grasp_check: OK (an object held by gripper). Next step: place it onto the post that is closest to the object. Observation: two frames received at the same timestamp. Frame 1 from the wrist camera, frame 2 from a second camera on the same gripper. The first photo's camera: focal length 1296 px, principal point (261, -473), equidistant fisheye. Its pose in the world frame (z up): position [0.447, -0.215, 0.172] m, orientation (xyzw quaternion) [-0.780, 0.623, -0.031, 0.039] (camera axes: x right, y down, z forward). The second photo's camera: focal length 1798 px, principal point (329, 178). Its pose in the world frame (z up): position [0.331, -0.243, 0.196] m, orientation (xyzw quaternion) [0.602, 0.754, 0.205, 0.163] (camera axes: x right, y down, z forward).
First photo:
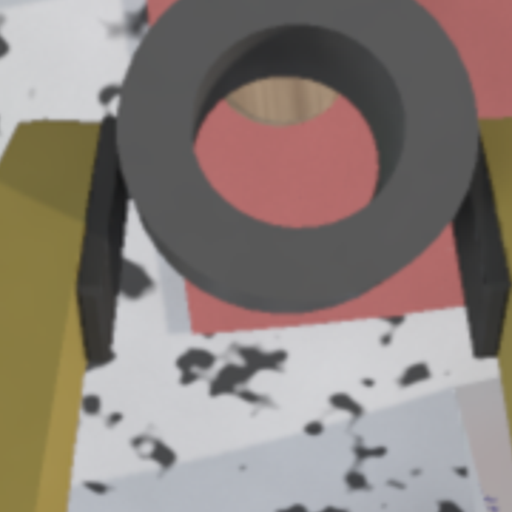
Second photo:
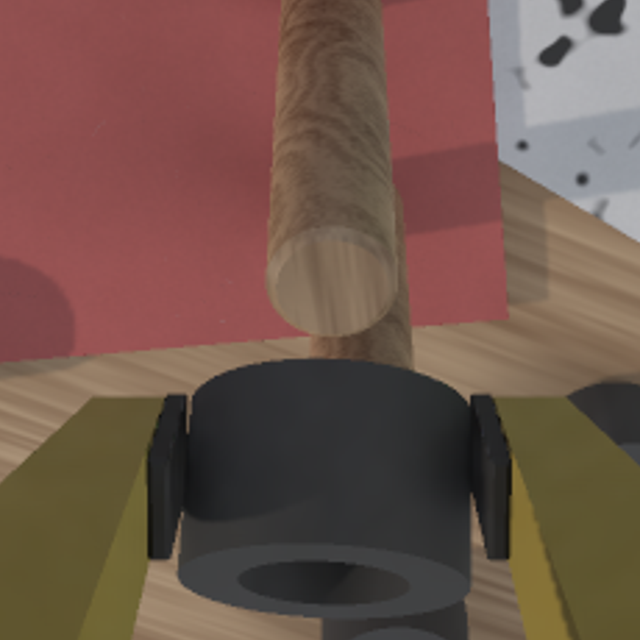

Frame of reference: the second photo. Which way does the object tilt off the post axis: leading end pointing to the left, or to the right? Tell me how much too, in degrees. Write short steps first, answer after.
Leading end at (331, 407)
10 mm back along its center line: (325, 536)
If it were straight, that would be at (331, 493)
The difference has a component of 5.9 px to the left
At about 13.76 px/mm, that's 5.9 / 13.76 = 0.4 mm
Its tail end leans asin(0.4 / 10) = 2° that way, so its leading end points to the right
=> Right, 2°

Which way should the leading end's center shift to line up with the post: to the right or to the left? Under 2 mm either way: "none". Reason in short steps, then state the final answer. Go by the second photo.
Leading end at (331, 407), post at (332, 288)
Gap along the axis ≈ 18.2 mm
Pushed straight on, it lands at (331, 275)
Its miss has a component of 1.0 px to the left
Scale that way ≈ 11.73 px/mm
Offset = 1.0 / 11.73 = 0.1 mm
=> none

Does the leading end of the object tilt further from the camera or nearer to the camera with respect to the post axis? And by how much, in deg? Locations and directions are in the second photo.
Nearer, 33°

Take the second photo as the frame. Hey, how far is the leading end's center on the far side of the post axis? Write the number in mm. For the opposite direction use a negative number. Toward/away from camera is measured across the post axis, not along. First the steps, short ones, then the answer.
The second photo: leading end at (331, 407), post at (332, 288)
The first photo: leading end at (285, 163), post at (280, 66)
Let g be the gap along the axis, d the offset away from the second photo's camera, and s the offset to the right in the second photo
s ≈ -0.1 mm
In the second photo it looks 9.1 mm out along the axis: 0.56 g + 0.83 d = 9.1
In the first photo it looks 6.9 mm out along the axis: 0.31 g - 0.95 d - 0.04 s = 6.9
Solving: g = 18.2 mm, d = -1.3 mm
=> -1.3
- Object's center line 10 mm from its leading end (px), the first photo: (295, 135)
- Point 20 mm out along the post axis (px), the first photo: (284, 156)
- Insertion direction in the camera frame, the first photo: [0.00, 0.10, 1.00]
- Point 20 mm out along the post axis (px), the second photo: (332, 435)
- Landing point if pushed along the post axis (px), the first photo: (281, 80)
